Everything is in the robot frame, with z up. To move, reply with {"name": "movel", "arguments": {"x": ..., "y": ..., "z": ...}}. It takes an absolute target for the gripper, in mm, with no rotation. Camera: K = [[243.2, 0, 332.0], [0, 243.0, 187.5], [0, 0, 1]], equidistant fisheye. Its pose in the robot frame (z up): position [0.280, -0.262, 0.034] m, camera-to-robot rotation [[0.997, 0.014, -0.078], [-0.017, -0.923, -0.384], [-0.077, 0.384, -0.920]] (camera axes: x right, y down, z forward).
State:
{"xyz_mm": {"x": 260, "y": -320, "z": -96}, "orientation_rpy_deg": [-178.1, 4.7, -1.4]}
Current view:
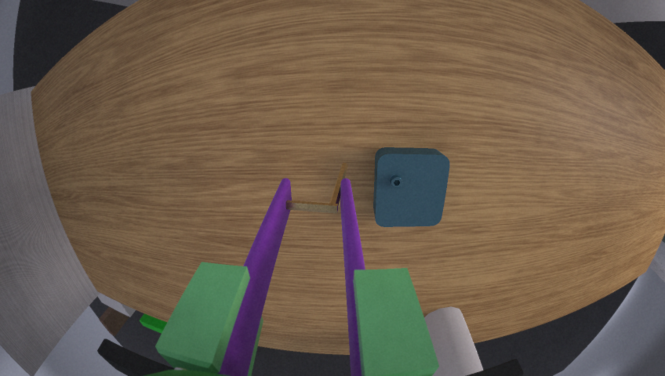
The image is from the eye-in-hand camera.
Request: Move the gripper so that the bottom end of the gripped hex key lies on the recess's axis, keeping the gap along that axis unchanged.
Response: {"name": "movel", "arguments": {"x": 304, "y": -338, "z": -96}}
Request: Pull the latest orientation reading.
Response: [-178.1, 4.7, -1.4]
